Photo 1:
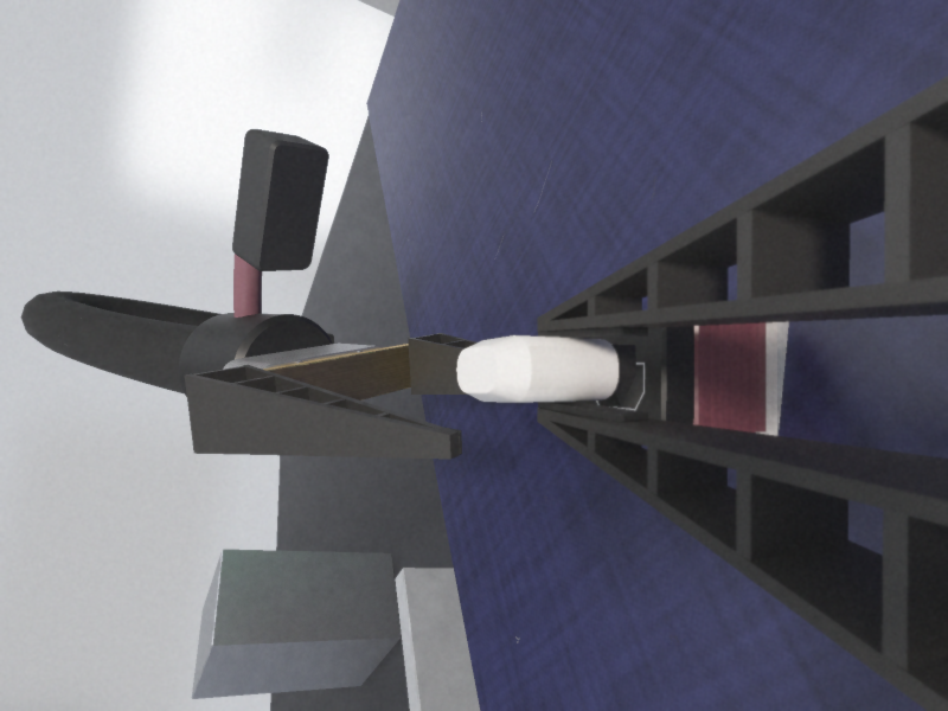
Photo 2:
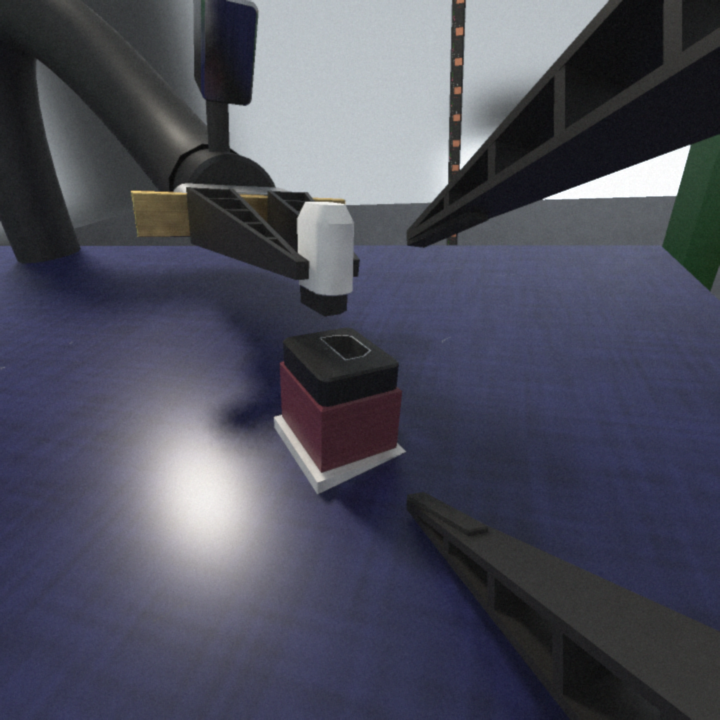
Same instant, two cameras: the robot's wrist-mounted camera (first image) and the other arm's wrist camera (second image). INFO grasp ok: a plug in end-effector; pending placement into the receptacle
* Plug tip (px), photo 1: (607, 370)
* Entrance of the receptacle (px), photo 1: (616, 385)
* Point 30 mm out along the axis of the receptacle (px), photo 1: (528, 385)
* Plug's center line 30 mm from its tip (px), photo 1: (510, 370)
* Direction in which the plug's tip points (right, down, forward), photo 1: [0.87, 0.02, 0.49]
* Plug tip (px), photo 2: (325, 307)
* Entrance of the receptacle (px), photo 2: (346, 345)
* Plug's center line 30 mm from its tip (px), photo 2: (324, 230)
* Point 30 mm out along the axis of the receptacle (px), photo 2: (349, 271)
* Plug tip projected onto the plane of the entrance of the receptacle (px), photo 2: (324, 337)
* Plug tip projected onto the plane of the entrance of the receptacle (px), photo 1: (644, 371)
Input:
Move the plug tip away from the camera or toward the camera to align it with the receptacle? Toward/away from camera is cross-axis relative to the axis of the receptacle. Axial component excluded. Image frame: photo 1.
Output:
Away
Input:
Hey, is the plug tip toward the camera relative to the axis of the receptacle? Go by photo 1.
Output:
Yes
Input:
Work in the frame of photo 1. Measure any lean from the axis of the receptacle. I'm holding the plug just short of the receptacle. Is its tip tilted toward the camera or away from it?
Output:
Away from the camera.
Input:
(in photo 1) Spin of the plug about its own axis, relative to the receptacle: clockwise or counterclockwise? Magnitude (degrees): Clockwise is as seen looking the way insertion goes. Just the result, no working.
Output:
Counterclockwise, 2 deg
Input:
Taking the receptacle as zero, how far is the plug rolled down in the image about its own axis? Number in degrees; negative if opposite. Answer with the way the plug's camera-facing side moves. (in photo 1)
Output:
-2
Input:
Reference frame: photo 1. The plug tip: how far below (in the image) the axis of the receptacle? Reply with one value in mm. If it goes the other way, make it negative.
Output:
-4.2
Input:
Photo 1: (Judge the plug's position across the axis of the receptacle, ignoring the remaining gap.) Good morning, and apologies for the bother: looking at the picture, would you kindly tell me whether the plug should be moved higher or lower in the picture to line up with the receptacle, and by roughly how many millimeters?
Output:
Lower, by 4.2 mm
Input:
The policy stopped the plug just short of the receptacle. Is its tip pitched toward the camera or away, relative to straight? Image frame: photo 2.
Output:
Its tip is pitched toward the camera.
